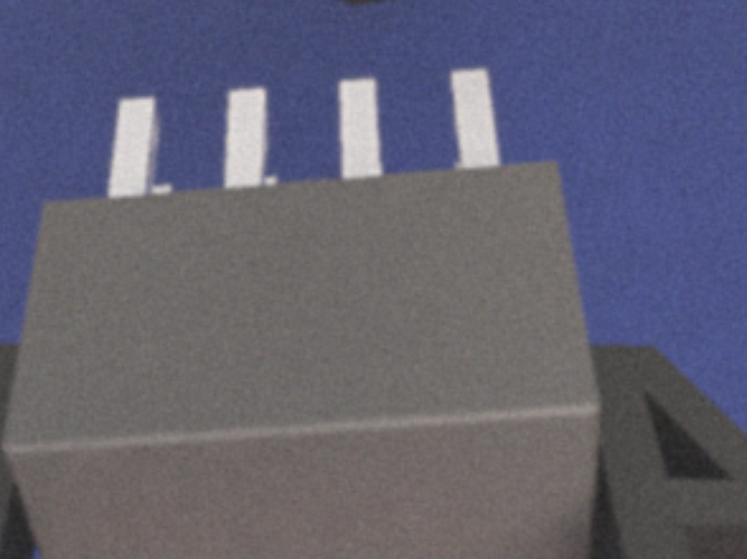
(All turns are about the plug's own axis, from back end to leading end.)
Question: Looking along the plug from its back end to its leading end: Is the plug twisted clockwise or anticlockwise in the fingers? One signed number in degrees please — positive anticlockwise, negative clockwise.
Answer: +6

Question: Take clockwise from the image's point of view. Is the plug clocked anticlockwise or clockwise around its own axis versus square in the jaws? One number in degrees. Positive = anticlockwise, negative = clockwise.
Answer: +6
